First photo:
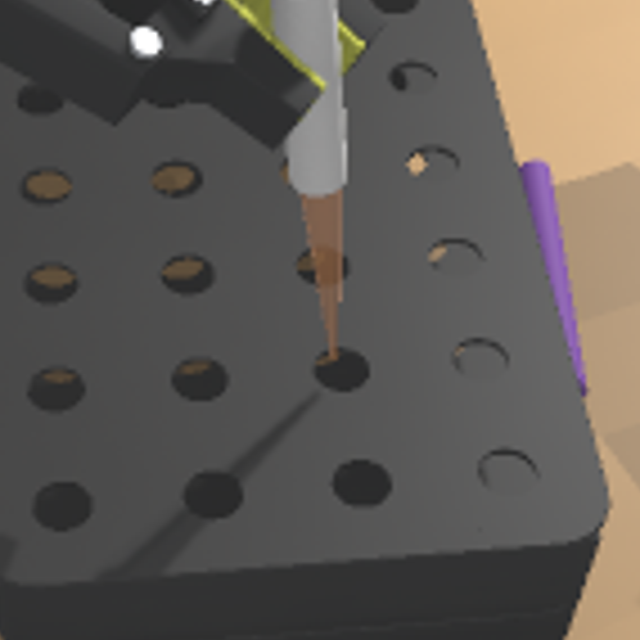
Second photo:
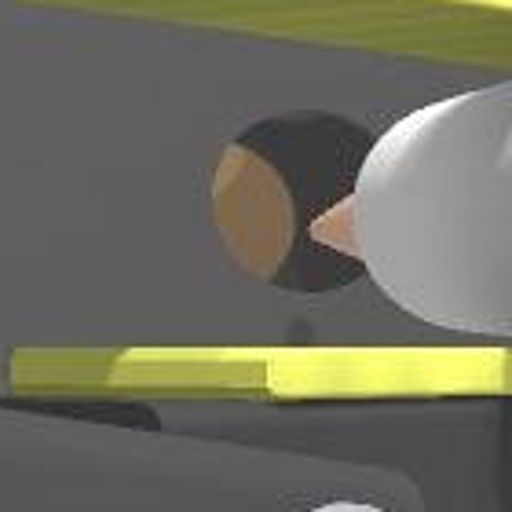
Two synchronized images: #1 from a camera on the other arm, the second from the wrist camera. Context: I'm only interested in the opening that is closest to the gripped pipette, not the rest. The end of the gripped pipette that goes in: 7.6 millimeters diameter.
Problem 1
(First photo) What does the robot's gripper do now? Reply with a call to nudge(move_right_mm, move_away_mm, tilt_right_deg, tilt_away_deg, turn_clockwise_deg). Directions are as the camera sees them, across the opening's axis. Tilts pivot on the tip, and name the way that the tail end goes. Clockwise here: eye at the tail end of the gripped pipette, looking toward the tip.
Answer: nudge(1.6, 1.5, 7, -2, 0)
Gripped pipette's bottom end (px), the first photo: (334, 358)
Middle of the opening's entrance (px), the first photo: (341, 369)
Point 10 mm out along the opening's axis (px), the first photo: (344, 336)
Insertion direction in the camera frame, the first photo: [-0.03, 0.54, 0.84]
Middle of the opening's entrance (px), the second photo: (312, 201)
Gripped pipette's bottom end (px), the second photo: (322, 230)
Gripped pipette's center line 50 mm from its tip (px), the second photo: (491, 214)
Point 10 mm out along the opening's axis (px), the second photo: (358, 193)
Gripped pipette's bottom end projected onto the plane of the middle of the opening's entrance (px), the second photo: (300, 233)
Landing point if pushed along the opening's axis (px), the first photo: (333, 374)

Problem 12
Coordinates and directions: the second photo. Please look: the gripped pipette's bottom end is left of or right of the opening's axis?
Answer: Left
